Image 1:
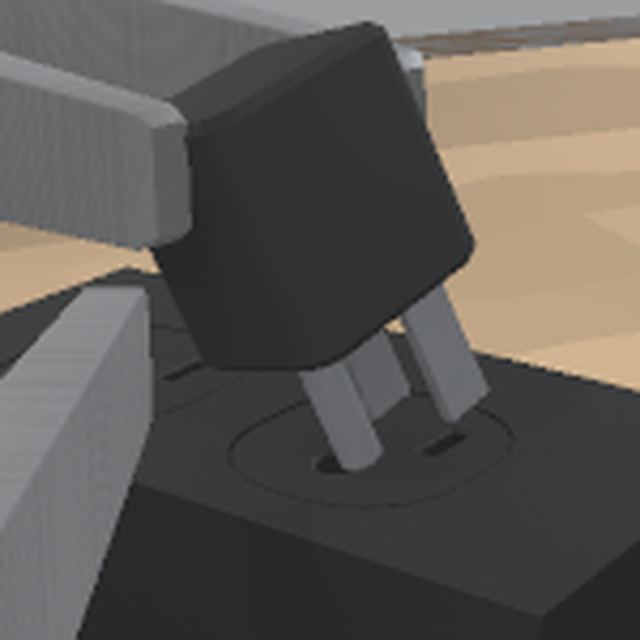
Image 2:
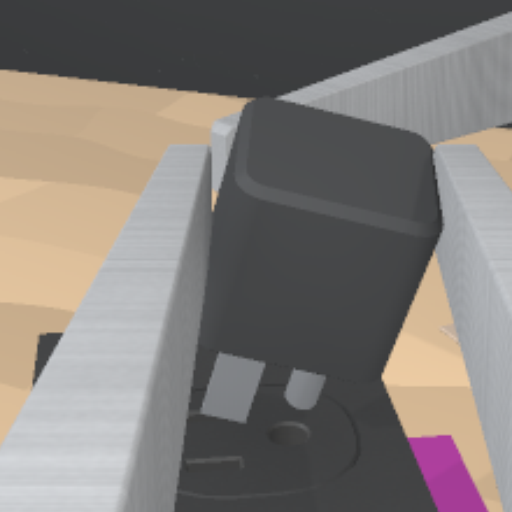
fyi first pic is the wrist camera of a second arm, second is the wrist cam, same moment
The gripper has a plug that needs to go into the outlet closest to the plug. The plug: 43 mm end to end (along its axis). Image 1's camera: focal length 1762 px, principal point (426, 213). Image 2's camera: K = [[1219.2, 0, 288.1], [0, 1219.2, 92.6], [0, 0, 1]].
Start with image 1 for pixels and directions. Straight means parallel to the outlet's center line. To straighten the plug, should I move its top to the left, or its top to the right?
Top to the right
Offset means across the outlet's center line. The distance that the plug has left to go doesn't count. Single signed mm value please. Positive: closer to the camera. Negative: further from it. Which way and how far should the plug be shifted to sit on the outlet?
-5.5
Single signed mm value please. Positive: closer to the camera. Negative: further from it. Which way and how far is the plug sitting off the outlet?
5.5
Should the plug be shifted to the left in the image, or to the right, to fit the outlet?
It should be shifted to the left.
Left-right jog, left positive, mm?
3.0 mm
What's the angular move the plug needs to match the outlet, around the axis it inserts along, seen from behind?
7.7 degrees counterclockwise
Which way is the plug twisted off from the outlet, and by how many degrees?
Clockwise, 7.7°
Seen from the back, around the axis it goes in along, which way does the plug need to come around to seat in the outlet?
Counterclockwise
